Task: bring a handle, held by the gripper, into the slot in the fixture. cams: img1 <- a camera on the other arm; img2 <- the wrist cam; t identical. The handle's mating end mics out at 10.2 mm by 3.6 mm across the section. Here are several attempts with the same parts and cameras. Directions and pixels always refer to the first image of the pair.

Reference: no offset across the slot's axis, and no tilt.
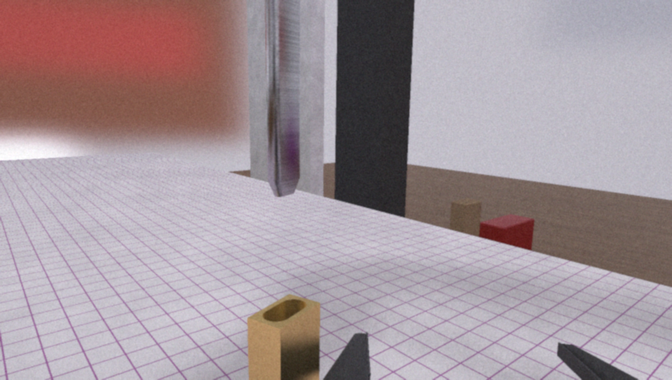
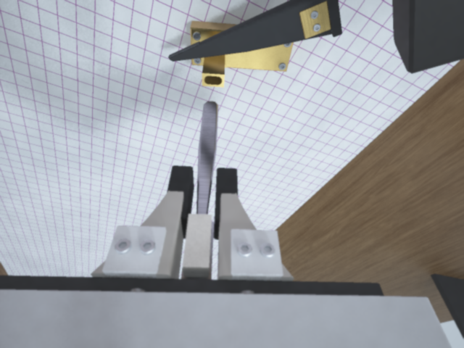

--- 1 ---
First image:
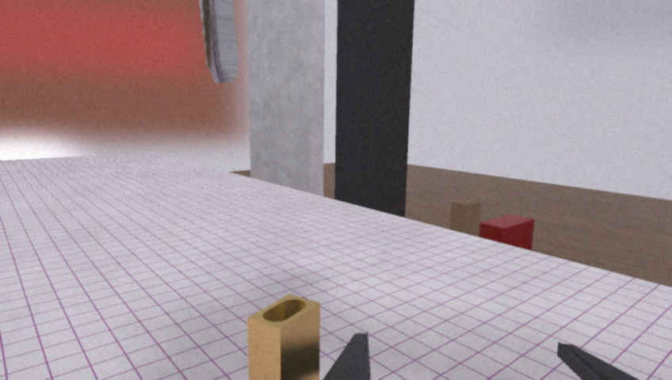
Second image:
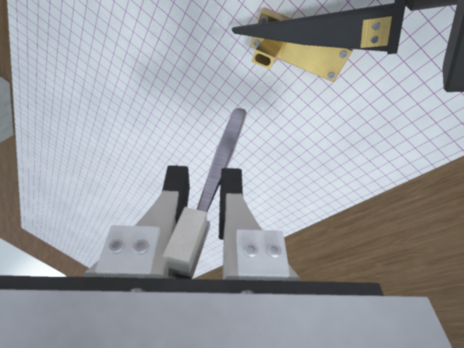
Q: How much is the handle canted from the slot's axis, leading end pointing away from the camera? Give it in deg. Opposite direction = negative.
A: 4.2
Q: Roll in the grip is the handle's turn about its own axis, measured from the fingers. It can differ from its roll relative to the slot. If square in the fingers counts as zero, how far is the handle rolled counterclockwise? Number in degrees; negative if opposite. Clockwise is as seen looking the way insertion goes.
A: -0.2
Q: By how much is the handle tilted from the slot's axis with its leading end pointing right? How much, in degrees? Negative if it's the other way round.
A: 4.2
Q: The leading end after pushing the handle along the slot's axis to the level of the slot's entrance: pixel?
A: (232, 301)
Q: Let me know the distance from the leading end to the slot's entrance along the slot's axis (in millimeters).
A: 55.7 mm
